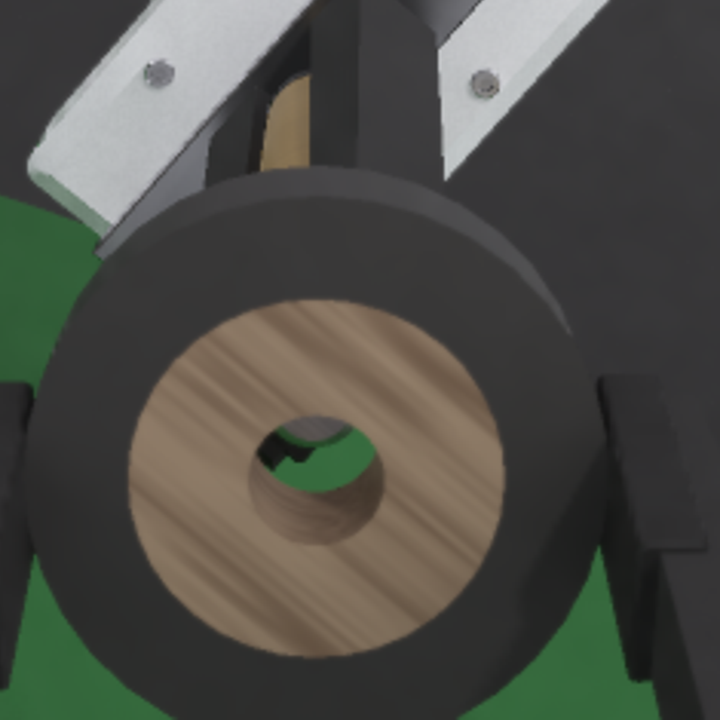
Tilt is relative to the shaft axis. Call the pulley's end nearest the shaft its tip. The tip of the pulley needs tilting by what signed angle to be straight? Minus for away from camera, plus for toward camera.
+2°
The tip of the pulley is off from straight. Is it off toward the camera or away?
away
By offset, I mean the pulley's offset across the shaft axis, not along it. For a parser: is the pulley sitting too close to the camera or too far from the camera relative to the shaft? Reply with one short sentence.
It is too far from the camera.
